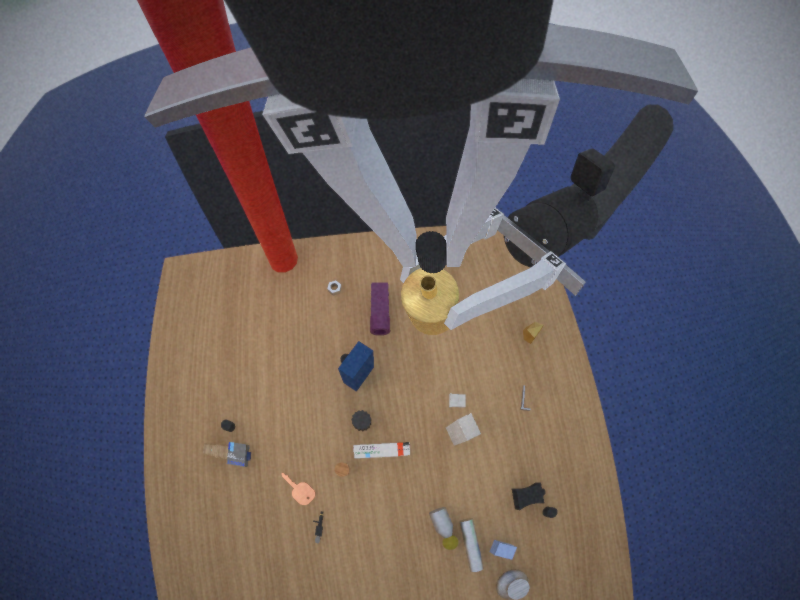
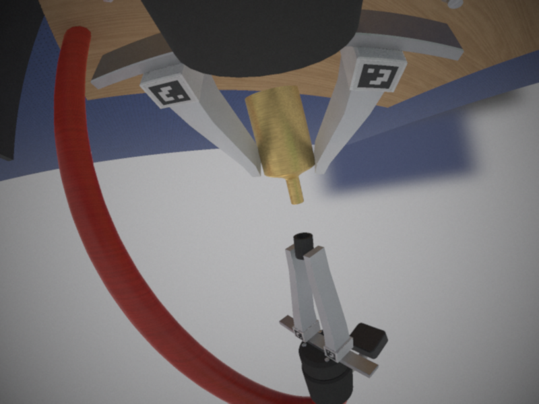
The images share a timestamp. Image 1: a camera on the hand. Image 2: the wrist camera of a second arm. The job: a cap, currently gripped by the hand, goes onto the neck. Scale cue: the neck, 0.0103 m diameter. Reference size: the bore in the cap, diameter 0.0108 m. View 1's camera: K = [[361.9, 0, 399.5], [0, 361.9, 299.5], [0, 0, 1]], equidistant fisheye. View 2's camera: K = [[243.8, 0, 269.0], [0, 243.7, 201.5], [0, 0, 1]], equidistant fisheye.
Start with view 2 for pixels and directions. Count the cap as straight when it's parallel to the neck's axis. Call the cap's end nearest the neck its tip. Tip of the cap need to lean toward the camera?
Yes

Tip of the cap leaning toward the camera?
No

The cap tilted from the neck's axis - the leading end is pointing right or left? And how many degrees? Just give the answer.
Right, 6°

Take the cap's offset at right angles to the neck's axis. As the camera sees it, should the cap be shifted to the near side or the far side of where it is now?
the far side

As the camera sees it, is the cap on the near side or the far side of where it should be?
the near side
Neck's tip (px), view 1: (428, 283)
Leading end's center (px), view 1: (432, 260)
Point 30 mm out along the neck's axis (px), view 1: (425, 267)
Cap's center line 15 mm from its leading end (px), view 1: (431, 246)
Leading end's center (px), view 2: (302, 235)
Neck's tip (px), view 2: (297, 202)
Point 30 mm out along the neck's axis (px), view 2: (305, 236)
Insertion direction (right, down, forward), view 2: [-0.24, -0.93, -0.27]
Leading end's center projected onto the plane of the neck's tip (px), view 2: (296, 205)
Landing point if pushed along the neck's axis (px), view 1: (434, 274)
